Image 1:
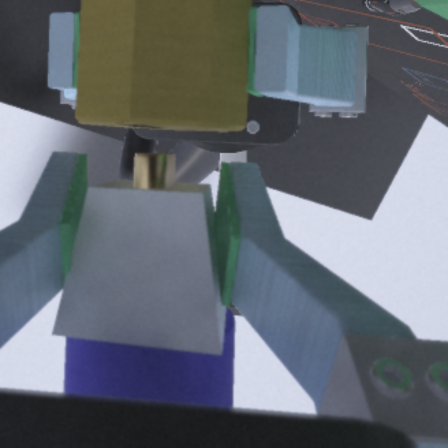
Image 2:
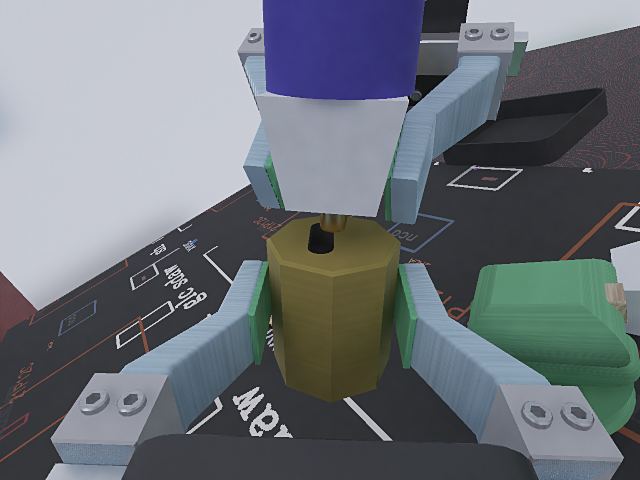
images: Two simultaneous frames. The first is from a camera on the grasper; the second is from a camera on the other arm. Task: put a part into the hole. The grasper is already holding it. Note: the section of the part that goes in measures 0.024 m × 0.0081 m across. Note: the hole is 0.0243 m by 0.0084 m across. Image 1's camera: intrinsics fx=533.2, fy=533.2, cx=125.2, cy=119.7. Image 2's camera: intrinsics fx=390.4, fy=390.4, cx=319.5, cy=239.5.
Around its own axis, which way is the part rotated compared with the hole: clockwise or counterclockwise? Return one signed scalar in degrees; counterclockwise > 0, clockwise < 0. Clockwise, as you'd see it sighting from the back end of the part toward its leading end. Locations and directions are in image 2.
-7
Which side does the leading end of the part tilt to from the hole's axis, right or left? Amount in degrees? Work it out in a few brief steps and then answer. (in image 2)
Leading end at (335, 218)
50 mm back along its center line: (341, 51)
If it were straight, that would be at (338, 51)
The difference has a component of 3.1 px right
At about 3.63 px/mm, that's 3.1 / 3.63 = 0.9 mm
Its back end leans asin(0.9 / 50) = 1° that way, so its leading end points left
Final answer: left, 1 degree
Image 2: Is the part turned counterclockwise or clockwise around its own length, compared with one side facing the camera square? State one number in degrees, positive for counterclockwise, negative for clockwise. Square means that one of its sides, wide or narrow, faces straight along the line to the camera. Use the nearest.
-6
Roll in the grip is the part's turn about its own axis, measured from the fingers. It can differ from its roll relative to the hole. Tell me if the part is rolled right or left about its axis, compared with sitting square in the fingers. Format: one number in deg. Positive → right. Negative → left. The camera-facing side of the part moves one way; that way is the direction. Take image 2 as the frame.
9
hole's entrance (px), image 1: (141, 126)
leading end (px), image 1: (156, 153)
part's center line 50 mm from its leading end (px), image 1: (149, 352)
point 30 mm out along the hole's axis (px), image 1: (135, 242)
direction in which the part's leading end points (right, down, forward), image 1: [0.04, -1.00, 0.05]
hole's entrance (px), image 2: (321, 237)
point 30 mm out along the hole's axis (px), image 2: (321, 148)
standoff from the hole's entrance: 6.8 mm
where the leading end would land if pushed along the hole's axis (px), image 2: (335, 236)
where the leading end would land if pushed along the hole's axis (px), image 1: (157, 126)
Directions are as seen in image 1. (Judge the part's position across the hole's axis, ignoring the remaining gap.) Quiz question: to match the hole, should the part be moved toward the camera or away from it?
Away from it
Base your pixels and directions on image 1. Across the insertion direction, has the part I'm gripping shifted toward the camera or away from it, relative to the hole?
It has shifted toward the camera.
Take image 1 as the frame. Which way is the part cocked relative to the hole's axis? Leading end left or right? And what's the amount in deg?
left, 1 degree
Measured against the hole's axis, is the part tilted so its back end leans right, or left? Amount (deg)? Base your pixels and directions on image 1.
right, 1 degree
